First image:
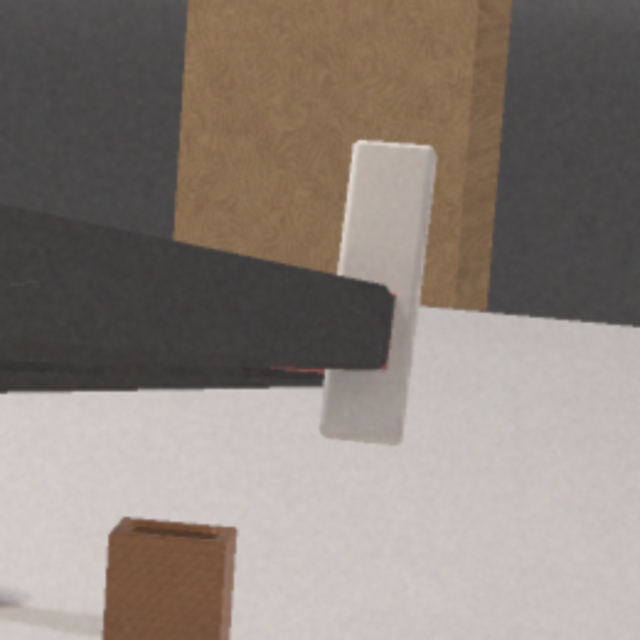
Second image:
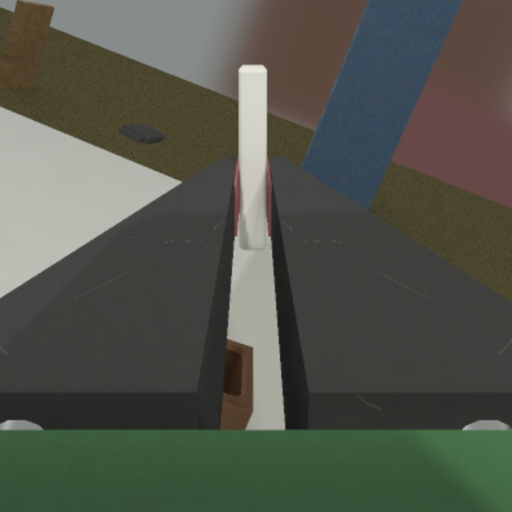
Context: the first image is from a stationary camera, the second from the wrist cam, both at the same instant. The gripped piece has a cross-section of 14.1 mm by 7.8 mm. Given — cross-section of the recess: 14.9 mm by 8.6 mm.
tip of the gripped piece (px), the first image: (359, 438)
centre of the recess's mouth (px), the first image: (173, 529)
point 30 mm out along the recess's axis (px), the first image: (184, 361)
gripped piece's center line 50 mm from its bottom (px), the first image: (394, 158)
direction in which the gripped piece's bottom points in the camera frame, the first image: [-0.15, 0.98, -0.13]
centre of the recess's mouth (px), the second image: (226, 366)
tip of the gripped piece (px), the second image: (252, 240)
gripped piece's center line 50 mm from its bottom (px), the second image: (252, 74)
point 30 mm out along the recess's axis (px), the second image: (269, 260)
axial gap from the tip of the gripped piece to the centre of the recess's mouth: 19.0 mm
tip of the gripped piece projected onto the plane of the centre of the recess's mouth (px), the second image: (231, 293)
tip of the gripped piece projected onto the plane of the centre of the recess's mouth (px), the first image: (351, 546)
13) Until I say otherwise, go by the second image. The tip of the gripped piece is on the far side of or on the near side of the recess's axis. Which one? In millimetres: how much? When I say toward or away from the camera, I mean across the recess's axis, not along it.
far side, 30.5 mm
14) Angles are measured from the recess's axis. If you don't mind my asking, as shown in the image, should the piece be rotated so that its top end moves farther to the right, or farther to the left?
Its top end should move 20° farther to the right.
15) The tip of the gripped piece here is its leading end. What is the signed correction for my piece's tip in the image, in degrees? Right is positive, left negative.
-20°
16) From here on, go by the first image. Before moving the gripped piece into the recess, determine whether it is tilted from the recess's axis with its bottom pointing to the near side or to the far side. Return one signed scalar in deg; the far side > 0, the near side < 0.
-20
